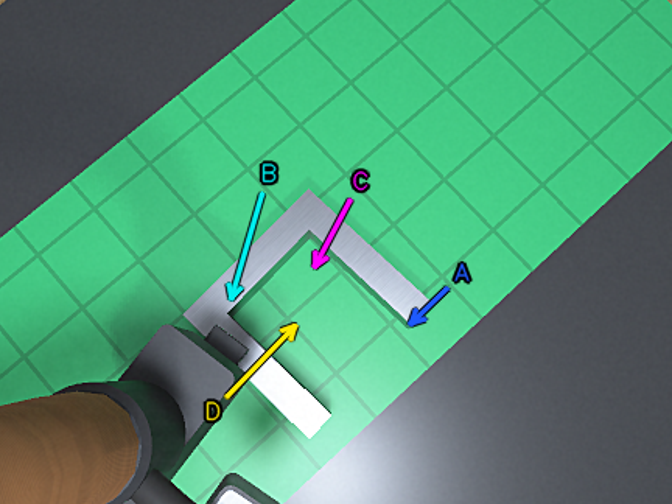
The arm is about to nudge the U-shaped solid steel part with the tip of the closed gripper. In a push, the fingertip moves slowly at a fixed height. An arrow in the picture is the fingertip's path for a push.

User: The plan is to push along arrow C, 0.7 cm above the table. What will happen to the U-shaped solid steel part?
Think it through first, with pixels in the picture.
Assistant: The push goes from (349, 200) to (315, 266).
In the picture, it goes mostly down.
The center of mass is at (296, 299).
The push's line passes through the center of mass.
Pushing down, through the center of mass, slides it with almost no turn.
Answer: It slides along with almost no turn.
